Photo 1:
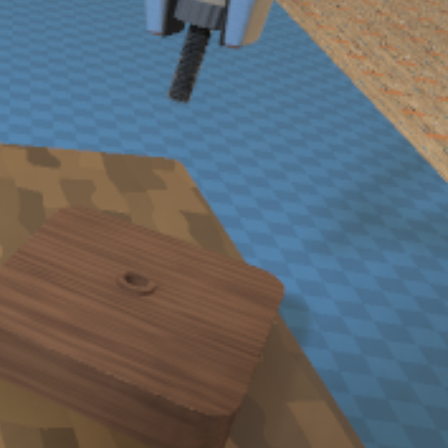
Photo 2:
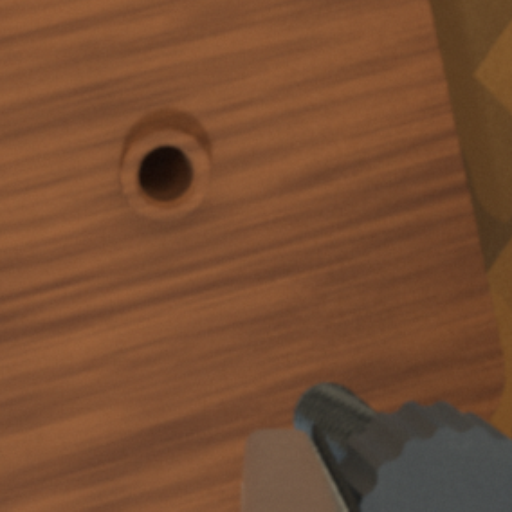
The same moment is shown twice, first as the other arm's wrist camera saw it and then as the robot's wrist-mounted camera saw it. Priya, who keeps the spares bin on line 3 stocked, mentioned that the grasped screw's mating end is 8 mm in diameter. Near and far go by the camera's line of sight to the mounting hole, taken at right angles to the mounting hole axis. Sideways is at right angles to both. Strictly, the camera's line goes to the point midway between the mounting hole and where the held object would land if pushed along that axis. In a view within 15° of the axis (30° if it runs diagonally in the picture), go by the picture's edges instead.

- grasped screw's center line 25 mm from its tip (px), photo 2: (419, 502)
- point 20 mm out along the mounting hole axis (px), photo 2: (199, 211)
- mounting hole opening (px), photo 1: (137, 279)
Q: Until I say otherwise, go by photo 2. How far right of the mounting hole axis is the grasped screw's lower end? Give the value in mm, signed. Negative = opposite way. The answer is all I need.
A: -0.6
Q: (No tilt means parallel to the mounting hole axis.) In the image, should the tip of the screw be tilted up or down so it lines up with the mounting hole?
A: up
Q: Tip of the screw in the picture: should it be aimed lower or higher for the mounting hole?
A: higher
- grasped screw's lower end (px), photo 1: (177, 99)
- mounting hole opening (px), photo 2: (167, 175)
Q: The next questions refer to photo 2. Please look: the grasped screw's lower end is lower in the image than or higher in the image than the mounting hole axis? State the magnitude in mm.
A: lower, 6.6 mm
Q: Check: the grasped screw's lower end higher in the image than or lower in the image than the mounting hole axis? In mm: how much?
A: lower, 6.6 mm
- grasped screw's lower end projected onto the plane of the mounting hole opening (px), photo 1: (127, 284)
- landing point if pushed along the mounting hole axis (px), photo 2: (163, 215)
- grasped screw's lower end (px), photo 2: (326, 417)
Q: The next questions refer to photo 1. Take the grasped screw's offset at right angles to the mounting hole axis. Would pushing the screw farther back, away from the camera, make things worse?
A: No
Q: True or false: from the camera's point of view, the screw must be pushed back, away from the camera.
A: True
